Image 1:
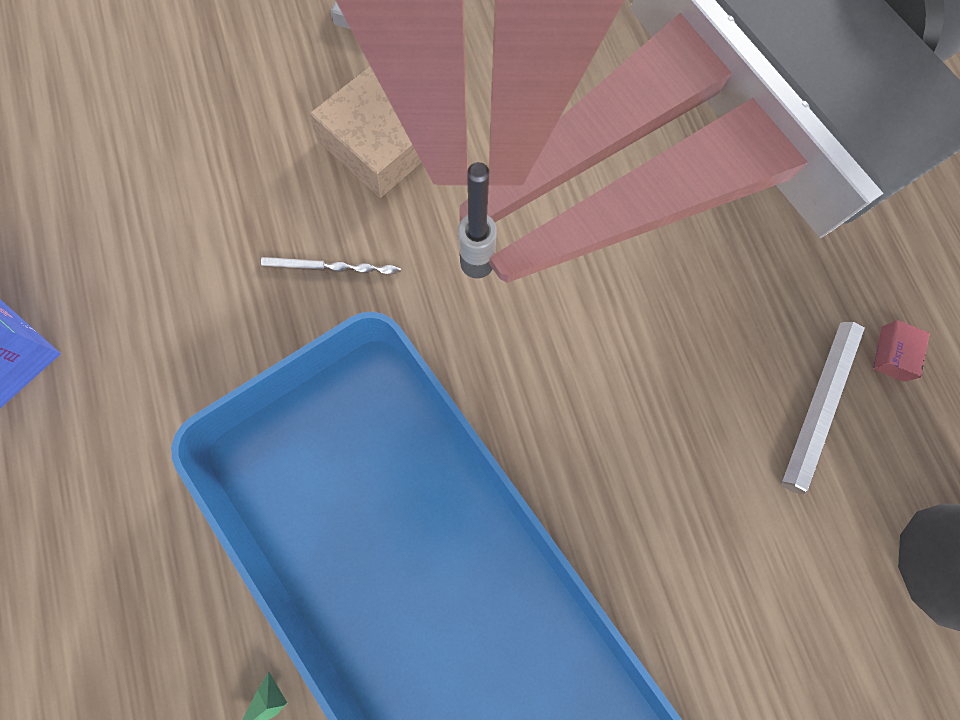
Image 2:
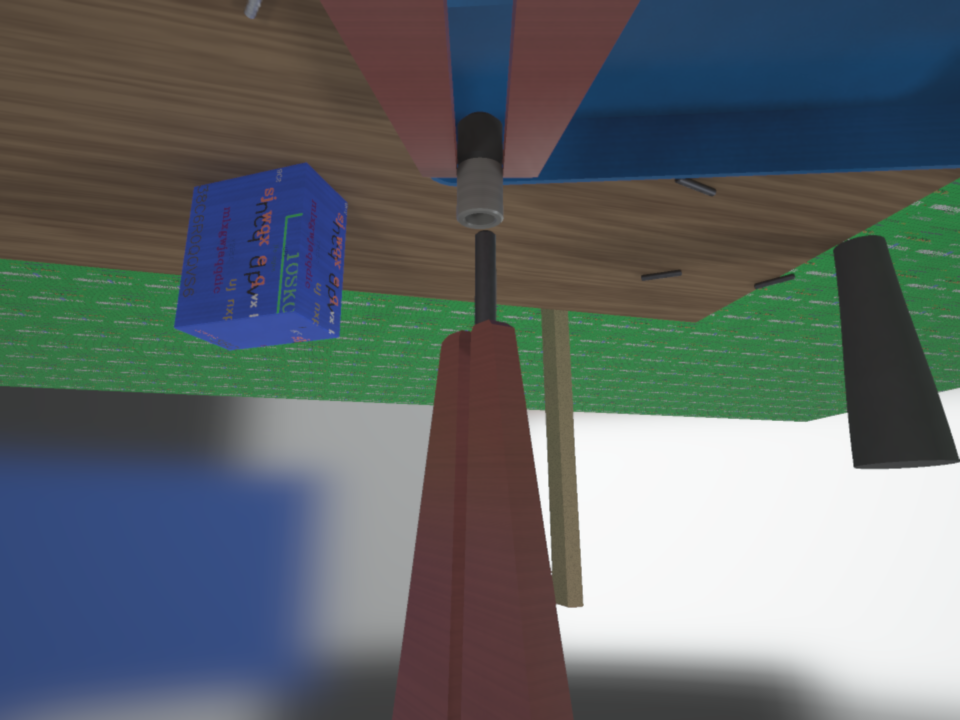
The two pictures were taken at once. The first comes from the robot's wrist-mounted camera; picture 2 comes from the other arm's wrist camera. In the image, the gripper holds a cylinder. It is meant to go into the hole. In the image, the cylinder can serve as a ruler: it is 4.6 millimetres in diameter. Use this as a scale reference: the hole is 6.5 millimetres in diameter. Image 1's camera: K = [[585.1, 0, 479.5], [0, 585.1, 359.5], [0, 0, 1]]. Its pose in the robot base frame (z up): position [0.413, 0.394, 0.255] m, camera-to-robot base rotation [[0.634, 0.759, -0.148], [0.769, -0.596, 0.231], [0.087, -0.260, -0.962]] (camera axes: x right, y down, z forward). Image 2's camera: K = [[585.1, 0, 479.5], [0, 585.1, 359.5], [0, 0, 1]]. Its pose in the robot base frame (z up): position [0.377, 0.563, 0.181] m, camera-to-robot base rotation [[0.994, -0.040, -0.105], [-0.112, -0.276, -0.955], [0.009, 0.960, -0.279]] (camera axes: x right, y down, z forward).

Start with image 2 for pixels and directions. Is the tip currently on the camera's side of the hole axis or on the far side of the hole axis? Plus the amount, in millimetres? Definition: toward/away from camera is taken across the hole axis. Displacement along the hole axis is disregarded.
1 mm to the far side
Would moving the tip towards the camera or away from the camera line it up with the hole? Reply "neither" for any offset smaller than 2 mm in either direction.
neither
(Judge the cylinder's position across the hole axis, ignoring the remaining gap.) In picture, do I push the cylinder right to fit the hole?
No
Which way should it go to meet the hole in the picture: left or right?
Left
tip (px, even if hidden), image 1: [477, 230]
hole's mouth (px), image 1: [477, 229]
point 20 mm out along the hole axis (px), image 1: [477, 191]
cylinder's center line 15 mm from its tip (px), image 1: [477, 201]
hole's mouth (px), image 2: [480, 220]
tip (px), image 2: [485, 233]
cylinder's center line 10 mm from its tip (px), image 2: [485, 276]
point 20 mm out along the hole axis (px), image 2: [480, 308]
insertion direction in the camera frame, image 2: [0.00, -0.98, 0.19]
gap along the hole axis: 3 mm
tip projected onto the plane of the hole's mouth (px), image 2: [485, 221]
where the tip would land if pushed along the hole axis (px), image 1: [477, 234]
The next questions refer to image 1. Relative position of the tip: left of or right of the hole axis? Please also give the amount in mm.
0 mm
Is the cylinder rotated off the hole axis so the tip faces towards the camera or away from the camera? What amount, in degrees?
0.2 degrees towards
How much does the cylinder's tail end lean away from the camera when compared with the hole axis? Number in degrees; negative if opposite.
0.2
